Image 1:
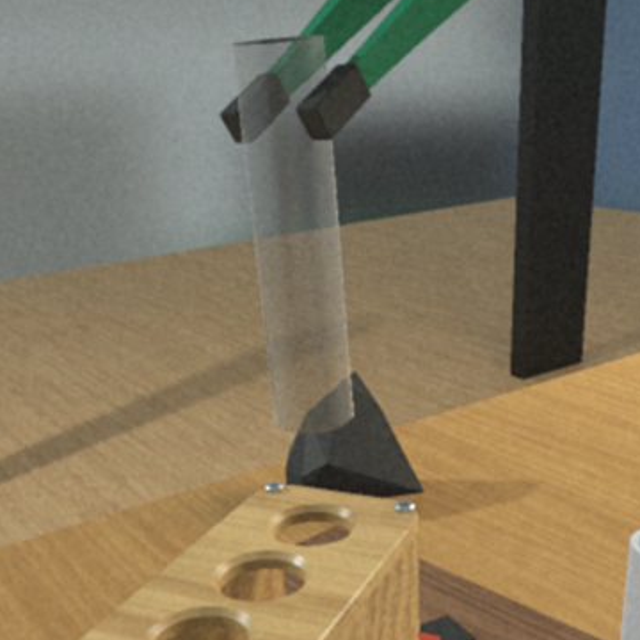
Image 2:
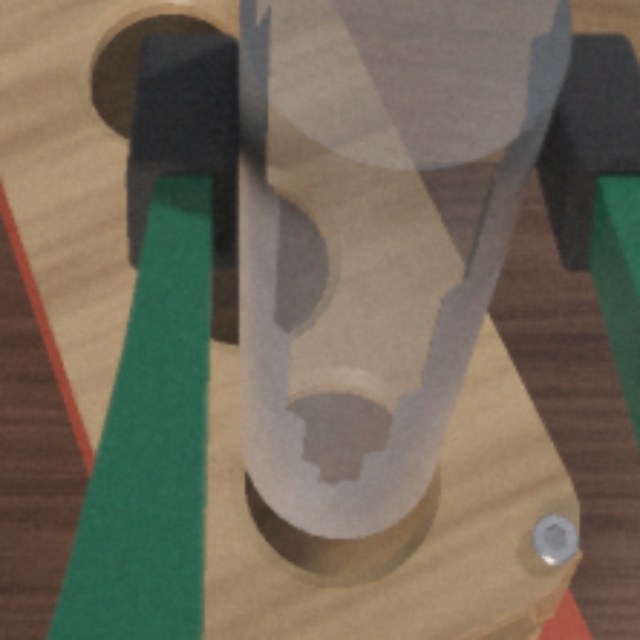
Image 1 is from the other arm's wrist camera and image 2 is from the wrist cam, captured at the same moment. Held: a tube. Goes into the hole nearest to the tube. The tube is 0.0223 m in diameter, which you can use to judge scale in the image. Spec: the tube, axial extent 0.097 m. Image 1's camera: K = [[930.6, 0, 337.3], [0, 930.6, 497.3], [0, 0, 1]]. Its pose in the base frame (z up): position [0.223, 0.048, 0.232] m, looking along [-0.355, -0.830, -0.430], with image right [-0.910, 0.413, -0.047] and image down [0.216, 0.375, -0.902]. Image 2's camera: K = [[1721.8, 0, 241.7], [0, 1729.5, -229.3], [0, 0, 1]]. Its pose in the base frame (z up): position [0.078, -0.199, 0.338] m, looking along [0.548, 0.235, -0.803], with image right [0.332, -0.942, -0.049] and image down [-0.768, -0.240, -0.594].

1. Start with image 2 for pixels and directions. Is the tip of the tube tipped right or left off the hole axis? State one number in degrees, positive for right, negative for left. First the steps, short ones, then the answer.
Tip at (339, 435)
50 mm back along its center line: (364, 271)
If it were straight, that would be at (337, 273)
The difference has a component of 27.5 px right
At about 11.27 px/mm, that's 27.5 / 11.27 = 2.4 mm
Its rear end leans asin(2.4 / 50) = 3° that way, so its tip points left
Answer: -3
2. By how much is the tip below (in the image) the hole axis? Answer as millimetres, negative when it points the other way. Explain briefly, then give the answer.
Tip at (339, 435), hole at (335, 473)
Gap along the axis ≈ 31.2 mm
Pushed straight in, it lands at (340, 505)
Its miss has a component of 32.6 px down in the image
Scale that way ≈ 8.29 px/mm
Offset = 32.6 / 8.29 = 3.9 mm
Answer: 3.9
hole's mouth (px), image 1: (312, 524)
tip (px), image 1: (314, 421)
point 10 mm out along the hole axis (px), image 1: (310, 493)
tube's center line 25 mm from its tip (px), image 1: (306, 334)
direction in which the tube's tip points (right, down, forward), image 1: [0.08, 0.91, 0.40]
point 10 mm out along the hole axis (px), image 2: (334, 451)
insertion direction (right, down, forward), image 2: [0.05, 0.59, 0.80]
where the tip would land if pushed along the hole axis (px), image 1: (320, 519)
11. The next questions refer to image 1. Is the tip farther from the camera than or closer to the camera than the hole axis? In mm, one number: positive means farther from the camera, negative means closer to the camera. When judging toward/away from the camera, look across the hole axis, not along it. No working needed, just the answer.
3.0
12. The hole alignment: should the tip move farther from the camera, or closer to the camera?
closer
